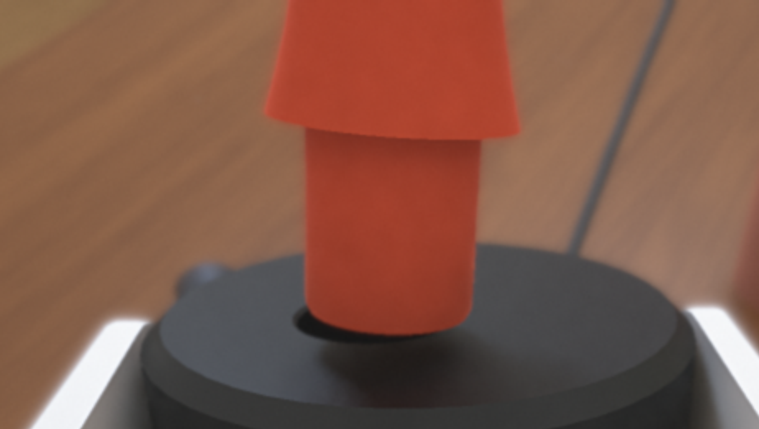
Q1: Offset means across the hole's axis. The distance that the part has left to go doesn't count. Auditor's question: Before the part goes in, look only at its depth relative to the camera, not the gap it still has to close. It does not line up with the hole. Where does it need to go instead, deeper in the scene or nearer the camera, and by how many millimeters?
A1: Deeper in the scene, 7.5 mm
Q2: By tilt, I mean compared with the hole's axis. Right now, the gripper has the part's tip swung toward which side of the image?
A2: Left
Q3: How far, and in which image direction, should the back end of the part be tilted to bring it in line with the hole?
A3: 4.3° to the left
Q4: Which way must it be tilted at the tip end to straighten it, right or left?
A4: right
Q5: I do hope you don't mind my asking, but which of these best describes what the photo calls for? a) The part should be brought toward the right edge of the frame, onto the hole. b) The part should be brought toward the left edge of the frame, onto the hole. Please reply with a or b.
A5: b
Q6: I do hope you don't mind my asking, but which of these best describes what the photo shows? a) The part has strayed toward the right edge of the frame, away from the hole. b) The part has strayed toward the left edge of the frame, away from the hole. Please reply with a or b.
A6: a
